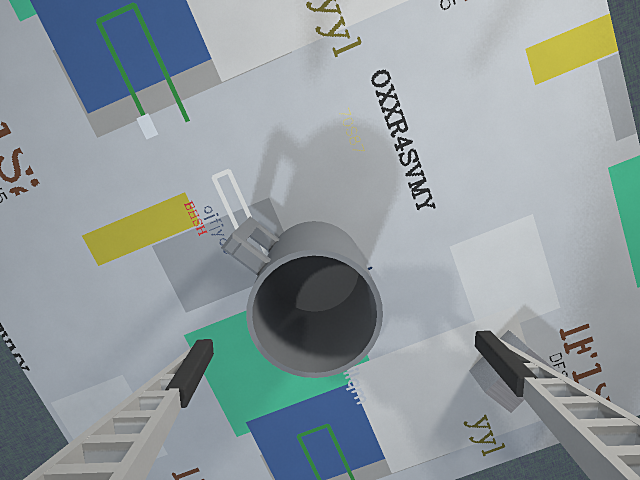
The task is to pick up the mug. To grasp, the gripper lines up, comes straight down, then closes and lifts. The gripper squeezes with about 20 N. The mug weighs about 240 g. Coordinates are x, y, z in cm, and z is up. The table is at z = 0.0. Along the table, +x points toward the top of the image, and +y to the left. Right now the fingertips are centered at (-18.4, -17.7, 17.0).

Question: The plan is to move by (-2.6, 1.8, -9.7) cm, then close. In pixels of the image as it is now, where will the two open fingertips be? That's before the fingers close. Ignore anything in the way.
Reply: (225, 313) and (385, 308)

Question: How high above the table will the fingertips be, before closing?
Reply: 7.4 cm

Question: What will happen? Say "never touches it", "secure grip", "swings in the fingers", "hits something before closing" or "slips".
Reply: secure grip

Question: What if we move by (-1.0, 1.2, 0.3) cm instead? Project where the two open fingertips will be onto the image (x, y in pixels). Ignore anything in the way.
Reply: (183, 373) and (446, 365)

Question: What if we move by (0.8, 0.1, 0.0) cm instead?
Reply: (208, 327) and (472, 319)

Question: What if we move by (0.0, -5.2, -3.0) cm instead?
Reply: (339, 316) and (558, 309)

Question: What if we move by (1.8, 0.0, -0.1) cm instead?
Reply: (211, 304) and (477, 296)

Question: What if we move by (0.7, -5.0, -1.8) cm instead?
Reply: (335, 312) and (571, 305)

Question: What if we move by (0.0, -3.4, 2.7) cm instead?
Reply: (294, 384) and (606, 375)

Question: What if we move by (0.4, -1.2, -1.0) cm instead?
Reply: (247, 327) and (494, 320)

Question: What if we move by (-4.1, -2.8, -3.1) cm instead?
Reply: (289, 392) and (498, 385)
